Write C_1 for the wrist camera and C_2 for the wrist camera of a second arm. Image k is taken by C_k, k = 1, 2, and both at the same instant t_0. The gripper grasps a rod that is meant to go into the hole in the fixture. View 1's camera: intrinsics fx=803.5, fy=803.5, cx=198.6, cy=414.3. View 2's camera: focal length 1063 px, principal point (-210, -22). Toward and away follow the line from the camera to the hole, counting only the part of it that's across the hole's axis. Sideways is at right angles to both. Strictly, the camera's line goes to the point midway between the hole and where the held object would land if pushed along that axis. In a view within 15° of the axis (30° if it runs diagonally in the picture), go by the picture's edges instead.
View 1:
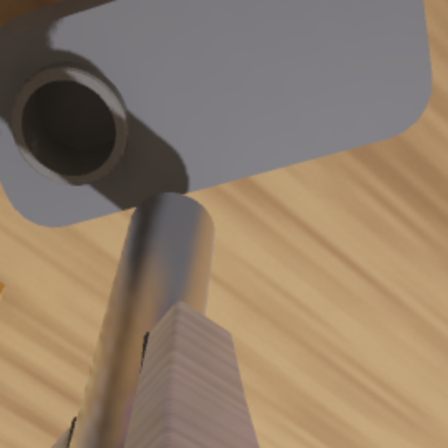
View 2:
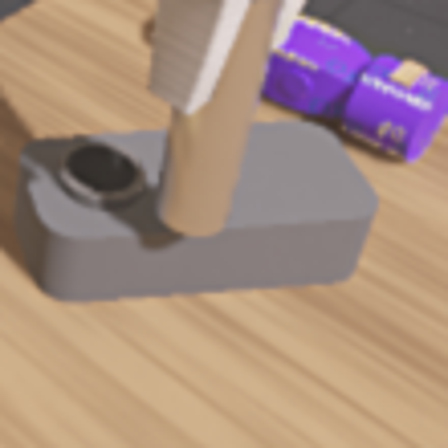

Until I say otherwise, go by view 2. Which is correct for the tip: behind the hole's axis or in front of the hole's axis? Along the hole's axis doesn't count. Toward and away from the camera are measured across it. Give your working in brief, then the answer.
View 2: tip at (192, 207), hole at (101, 168)
View 1: tip at (172, 232), hole at (68, 129)
Let g be the gap along the axis, d the offset away from view 2's camera, and s the offset to the right in view 2
s ≈ 19.8 mm
In view 2 it looks -4.3 mm out along the axis: 0.75 g + 0.66 d - 0.03 s = -4.3
In view 1 it looks 5.3 mm out along the axis: 0.35 g - 0.86 d - 0.37 s = 5.3
Solving: g = 5.9 mm, d = -12.3 mm
Answer: in front
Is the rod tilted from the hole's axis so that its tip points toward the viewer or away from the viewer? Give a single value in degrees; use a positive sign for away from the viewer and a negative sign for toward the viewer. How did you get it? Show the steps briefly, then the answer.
If it were straight, the rod would be seen about 48° from end-on
It's seen about 40° from end-on
Its tail end leans 48 - 40 = 8° toward the viewer, so its tip points away from the viewer
Answer: +8
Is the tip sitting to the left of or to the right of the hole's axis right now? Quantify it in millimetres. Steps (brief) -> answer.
Tip at (192, 207), hole at (101, 168)
Gap along the axis ≈ 6.0 mm
Pushed straight in, it lands at (187, 227)
Its miss has a component of 95.5 px to the right
Scale that way ≈ 4.82 px/mm
Offset = 95.5 / 4.82 = 19.8 mm
Answer: right, 19.8 mm
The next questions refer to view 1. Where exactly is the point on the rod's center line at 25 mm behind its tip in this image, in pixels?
(155, 319)
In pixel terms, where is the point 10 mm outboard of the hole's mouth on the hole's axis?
(57, 149)
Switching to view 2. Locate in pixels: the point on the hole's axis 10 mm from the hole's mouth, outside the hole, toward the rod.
(106, 134)
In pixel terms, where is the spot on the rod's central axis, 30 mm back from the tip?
(213, 107)
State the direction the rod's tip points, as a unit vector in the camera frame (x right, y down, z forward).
[0.10, 0.77, 0.63]
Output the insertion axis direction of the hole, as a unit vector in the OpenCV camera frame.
[0.04, 0.84, 0.54]
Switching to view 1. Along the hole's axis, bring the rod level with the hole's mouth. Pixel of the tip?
(174, 218)
